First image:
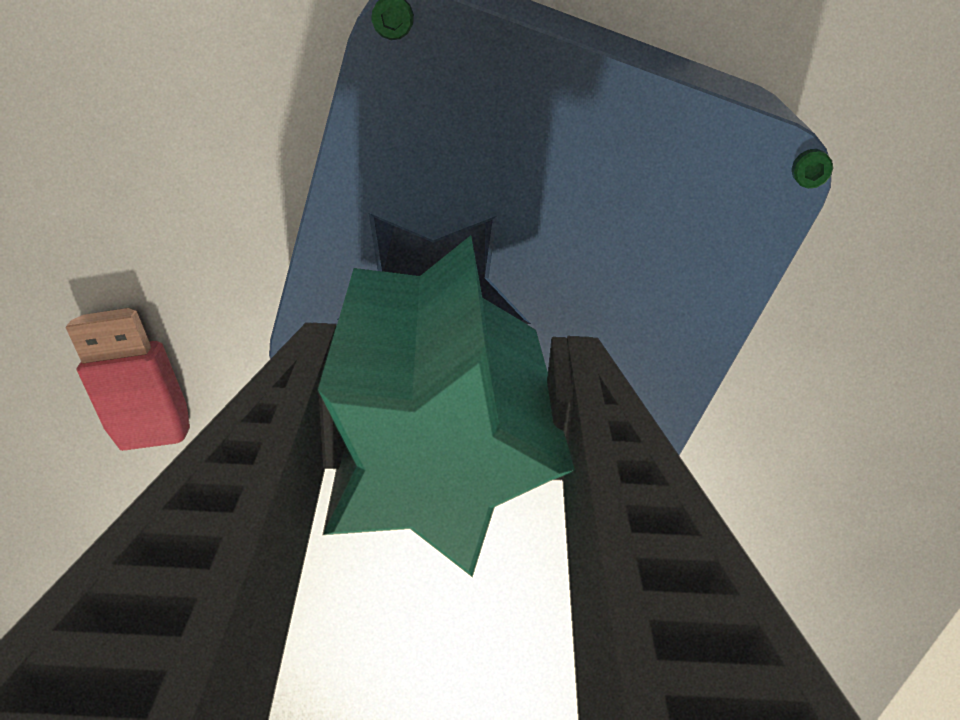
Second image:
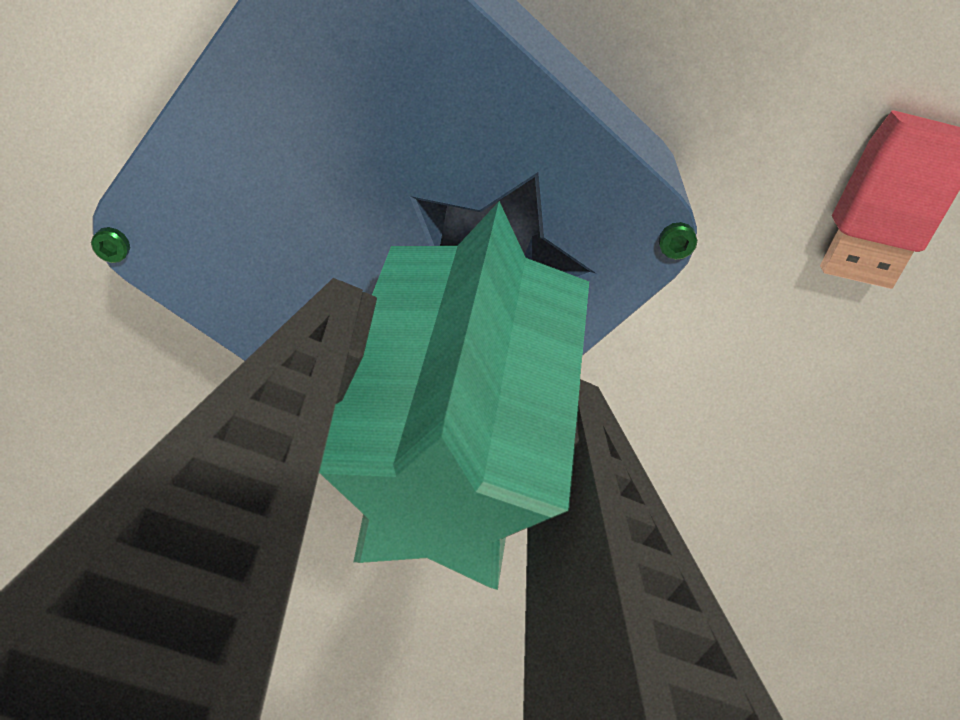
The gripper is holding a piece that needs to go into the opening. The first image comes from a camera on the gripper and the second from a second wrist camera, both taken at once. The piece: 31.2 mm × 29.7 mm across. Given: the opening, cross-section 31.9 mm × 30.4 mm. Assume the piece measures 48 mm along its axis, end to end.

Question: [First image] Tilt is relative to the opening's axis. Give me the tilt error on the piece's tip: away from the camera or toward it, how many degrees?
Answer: Away from the camera, 8°

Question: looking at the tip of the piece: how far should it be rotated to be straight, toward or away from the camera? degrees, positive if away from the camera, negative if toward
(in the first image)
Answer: -8°

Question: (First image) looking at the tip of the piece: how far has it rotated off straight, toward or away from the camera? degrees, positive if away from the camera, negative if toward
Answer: +8°

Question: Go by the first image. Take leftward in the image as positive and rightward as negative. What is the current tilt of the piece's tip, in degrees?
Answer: 2°

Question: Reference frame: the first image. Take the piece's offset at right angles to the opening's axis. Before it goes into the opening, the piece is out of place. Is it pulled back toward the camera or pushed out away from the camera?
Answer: Pushed out

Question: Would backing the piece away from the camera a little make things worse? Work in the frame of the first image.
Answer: Yes

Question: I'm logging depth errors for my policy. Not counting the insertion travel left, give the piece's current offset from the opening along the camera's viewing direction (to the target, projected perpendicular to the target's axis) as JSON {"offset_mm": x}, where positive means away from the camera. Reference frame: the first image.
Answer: {"offset_mm": 0.8}

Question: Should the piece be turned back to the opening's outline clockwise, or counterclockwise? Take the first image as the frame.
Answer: clockwise

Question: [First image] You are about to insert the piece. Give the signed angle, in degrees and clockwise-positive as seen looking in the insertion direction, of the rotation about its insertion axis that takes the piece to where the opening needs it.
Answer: +16°

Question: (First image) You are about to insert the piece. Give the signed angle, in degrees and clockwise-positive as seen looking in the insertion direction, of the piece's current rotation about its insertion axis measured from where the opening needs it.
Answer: -16°

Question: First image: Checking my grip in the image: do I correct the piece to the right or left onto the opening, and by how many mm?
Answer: Left, 1.0 mm

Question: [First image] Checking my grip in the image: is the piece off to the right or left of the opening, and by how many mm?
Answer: Right, 1.0 mm

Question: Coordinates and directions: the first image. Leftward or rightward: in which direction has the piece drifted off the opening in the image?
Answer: Rightward
